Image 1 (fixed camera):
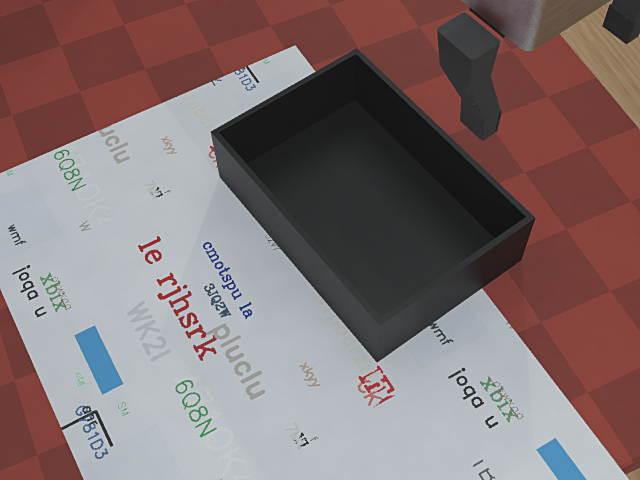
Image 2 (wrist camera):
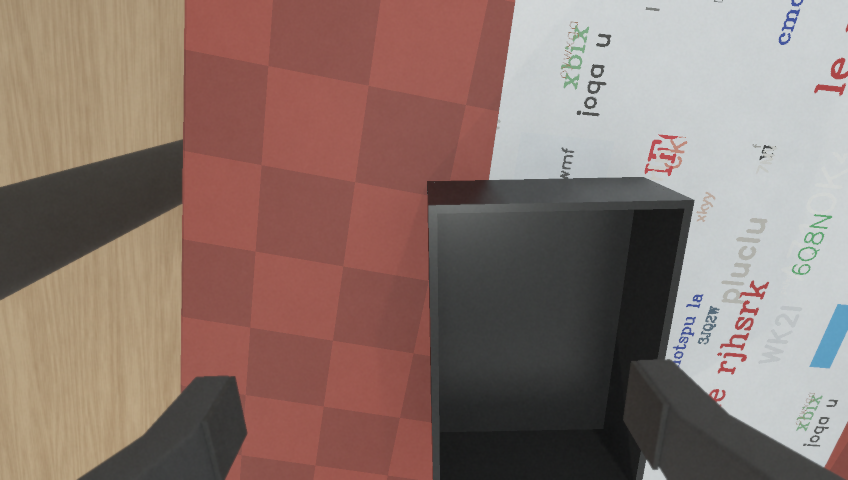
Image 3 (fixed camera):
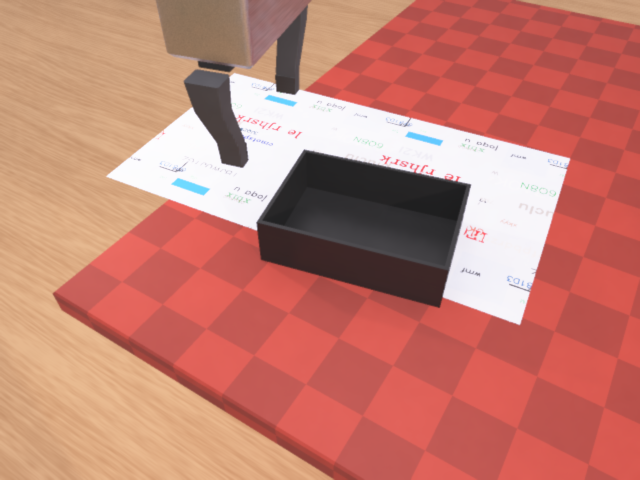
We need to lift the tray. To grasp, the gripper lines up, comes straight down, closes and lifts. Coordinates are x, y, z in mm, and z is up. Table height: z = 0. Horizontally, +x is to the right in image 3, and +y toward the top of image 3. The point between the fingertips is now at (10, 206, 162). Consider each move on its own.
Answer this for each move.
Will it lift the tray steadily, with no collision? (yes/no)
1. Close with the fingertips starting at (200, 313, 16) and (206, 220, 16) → no
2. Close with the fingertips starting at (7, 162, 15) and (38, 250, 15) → yes
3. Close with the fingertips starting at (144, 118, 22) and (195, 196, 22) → no
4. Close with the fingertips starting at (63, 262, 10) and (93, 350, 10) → yes
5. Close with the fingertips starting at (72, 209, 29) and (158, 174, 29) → no
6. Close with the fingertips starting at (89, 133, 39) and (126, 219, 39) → yes
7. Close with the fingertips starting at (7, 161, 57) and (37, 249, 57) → no
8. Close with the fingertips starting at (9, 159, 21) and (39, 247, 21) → yes
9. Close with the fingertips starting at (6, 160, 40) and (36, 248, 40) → yes
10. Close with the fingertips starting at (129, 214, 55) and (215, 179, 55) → no
